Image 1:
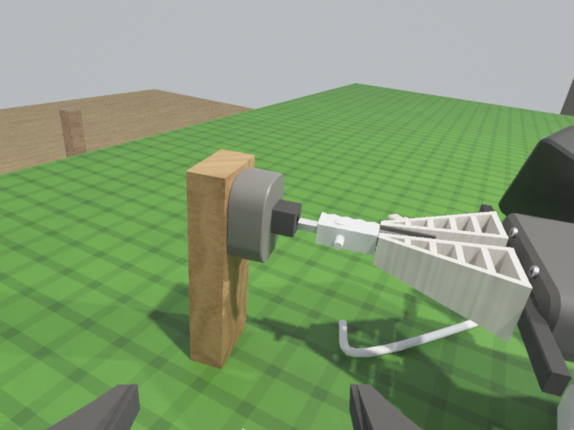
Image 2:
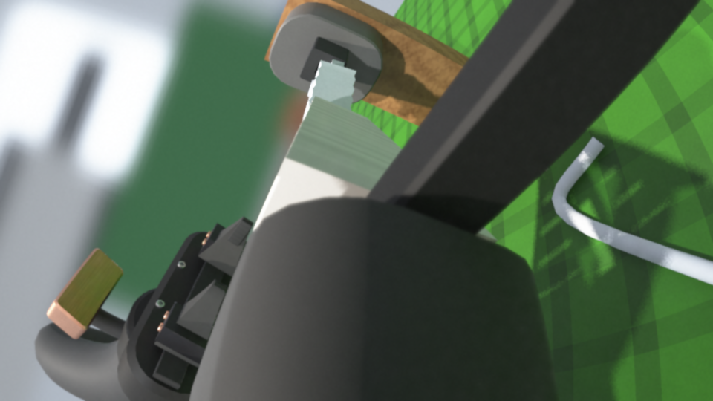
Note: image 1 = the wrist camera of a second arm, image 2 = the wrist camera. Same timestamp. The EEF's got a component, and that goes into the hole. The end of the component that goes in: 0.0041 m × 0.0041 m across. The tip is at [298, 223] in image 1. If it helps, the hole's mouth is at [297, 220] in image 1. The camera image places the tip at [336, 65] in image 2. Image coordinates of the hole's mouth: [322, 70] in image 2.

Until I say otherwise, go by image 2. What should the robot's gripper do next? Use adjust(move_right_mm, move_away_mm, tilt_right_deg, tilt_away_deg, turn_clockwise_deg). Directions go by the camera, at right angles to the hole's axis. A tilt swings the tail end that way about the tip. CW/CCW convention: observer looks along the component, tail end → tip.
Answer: adjust(-4.3, 2.9, 0, 0, 8)
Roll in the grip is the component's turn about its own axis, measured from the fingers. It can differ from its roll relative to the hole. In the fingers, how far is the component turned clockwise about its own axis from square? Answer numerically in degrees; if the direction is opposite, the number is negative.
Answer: -8
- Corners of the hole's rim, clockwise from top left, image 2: [319, 62], [331, 67], [326, 77], [314, 72]
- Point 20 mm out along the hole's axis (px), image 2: [314, 99]
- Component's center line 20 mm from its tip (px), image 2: [330, 95]
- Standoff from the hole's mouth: 0.2 mm
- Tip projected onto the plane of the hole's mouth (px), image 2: [337, 65]
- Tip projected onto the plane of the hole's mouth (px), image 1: [298, 223]
